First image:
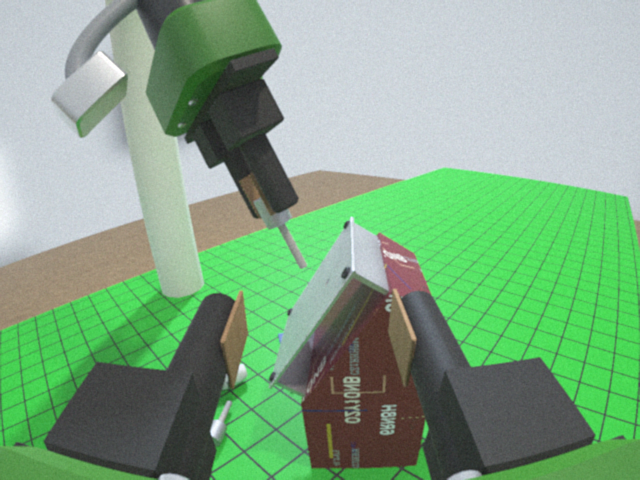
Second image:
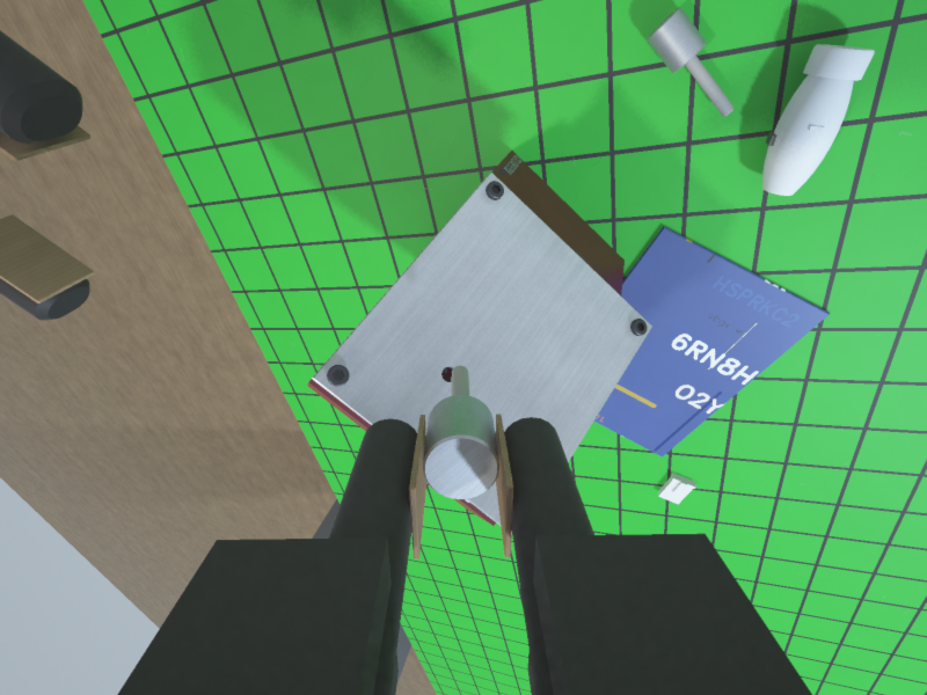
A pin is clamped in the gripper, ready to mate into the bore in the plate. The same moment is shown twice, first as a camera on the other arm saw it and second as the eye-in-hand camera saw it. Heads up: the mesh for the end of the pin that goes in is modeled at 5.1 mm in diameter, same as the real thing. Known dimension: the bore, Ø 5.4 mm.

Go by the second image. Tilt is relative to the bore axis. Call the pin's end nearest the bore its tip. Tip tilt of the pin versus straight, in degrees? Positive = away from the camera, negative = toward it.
+24°
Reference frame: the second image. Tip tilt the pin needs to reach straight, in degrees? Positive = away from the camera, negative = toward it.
-24°
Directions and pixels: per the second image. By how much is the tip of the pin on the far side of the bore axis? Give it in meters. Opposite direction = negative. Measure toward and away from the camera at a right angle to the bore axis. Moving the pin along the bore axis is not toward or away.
-0.0019
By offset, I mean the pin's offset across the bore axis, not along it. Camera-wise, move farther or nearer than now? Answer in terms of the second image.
Farther
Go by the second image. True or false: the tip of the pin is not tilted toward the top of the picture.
False
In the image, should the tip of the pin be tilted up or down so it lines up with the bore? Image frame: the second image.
down
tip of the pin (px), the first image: (303, 267)
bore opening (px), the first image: (327, 282)
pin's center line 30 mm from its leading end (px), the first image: (280, 223)
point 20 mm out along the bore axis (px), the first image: (298, 266)
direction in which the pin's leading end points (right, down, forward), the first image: [0.45, 0.87, 0.22]
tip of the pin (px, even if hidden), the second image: (460, 372)
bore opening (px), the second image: (449, 374)
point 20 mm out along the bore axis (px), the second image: (469, 370)
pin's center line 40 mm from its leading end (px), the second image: (460, 447)
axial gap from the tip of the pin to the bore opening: 0.0171 m
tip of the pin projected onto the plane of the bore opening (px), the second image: (444, 376)
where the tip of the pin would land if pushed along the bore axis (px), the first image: (328, 280)
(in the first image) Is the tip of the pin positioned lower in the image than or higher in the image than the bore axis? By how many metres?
higher, 0.0010 m
